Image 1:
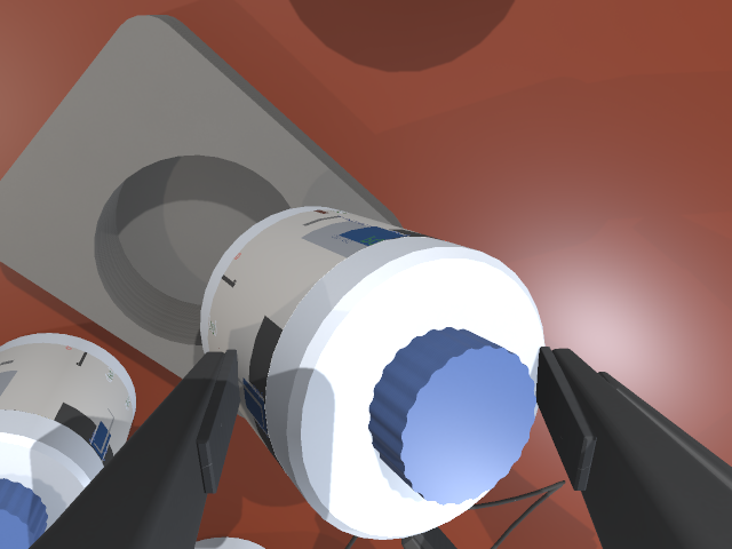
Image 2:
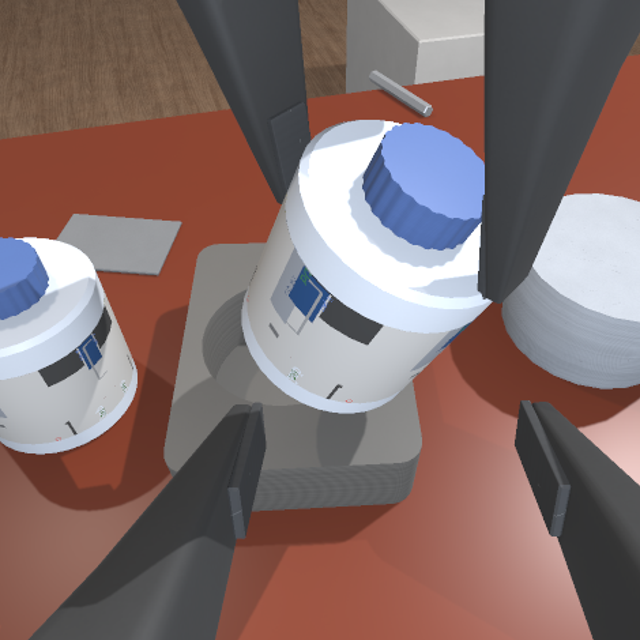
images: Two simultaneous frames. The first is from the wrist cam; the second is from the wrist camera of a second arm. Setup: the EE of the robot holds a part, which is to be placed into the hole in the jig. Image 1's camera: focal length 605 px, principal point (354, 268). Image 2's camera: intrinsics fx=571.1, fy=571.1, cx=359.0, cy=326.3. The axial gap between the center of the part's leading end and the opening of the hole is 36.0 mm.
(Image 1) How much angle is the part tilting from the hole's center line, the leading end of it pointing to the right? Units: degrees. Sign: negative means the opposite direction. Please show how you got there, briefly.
Leading end at (305, 312)
50 mm back along its center line: (390, 370)
If it were straight, that would be at (319, 410)
The difference has a component of 69.3 px to the right
At about 4.22 px/mm, that's 69.3 / 4.22 = 16.4 mm
Its tail end leans asin(16.4 / 50) = 19° that way, so its leading end points to the left
So: -19

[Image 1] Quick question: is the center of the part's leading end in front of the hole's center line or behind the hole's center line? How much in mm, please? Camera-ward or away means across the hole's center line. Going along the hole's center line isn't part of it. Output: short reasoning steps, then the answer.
Image 1: leading end at (305, 312), hole at (201, 256)
Image 2: leading end at (331, 330), hole at (285, 337)
Let g be the gap along the axis, d the offset away from image 1's camera, and s the offset to the right in image 1
s ≈ 34.2 mm
In image 1 it looks 9.1 mm out along the axis: 0.38 g + 0.9 d - 0.19 s = 9.1
In image 2 it looks 0.7 mm out along the axis: 0.65 g - 0.4 d - 0.64 s = 0.7
Solving: g = 36.0 mm, d = 2.1 mm
So: behind, 2.1 mm

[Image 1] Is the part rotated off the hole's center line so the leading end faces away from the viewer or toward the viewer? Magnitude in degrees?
away, 11 degrees

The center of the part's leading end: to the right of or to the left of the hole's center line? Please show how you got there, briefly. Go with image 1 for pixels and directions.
Leading end at (305, 312), hole at (201, 256)
Gap along the axis ≈ 36.0 mm
Pushed straight in, it lands at (299, 266)
Its miss has a component of 97.6 px to the right
Scale that way ≈ 2.85 px/mm
Offset = 97.6 / 2.85 = 34.2 mm
So: right
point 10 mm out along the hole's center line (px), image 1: (199, 267)
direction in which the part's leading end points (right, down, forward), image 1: [-0.47, -0.21, 0.86]
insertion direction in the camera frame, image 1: [-0.14, -0.39, 0.91]
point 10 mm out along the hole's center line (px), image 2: (283, 321)
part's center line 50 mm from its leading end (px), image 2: (389, 244)
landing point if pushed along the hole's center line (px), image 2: (331, 388)

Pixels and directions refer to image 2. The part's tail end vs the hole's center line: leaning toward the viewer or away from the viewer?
toward

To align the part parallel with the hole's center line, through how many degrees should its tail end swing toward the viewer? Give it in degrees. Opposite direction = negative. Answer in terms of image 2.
-10
